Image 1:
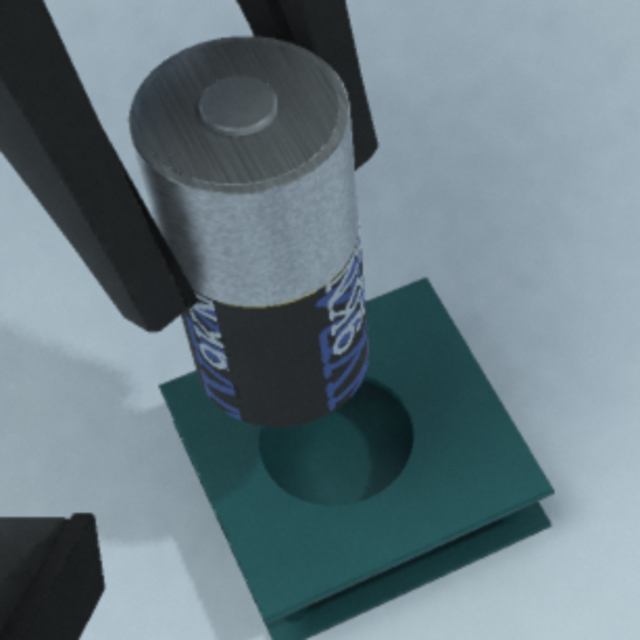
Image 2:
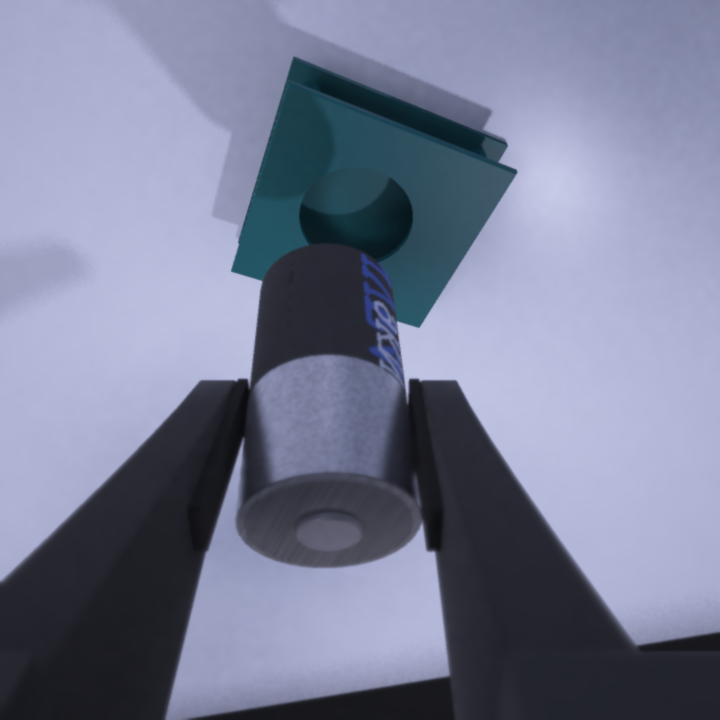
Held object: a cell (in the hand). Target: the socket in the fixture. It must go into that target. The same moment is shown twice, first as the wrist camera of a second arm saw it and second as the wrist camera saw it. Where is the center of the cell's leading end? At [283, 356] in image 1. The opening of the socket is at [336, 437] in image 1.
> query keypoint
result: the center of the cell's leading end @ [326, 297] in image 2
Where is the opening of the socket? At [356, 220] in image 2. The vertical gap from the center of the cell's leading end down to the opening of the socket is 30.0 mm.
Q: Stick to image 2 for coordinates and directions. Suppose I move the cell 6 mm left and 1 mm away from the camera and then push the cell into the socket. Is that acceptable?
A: No. That move goes the wrong way. Swing the cell's back end 3° left, pivoting on its tip. Shift the cell 6 mm right and 1 mm away from the camera. Then guide it straight in.

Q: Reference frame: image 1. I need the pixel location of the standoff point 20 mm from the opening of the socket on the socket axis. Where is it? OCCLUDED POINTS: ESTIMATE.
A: [324, 374]

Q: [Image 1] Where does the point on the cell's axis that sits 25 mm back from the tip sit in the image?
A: [263, 248]

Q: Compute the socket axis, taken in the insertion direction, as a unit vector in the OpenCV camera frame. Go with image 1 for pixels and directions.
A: [0.00, 0.47, 0.88]

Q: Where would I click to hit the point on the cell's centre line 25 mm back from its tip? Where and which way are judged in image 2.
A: [328, 392]

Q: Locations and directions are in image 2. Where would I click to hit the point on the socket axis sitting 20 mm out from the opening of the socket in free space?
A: [355, 272]

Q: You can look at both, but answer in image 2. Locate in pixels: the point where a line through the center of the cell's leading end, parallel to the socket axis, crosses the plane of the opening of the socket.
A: [331, 214]

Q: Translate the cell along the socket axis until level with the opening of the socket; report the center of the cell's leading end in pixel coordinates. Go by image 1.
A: [306, 453]

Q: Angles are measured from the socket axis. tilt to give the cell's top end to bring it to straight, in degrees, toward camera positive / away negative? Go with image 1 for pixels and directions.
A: +2°
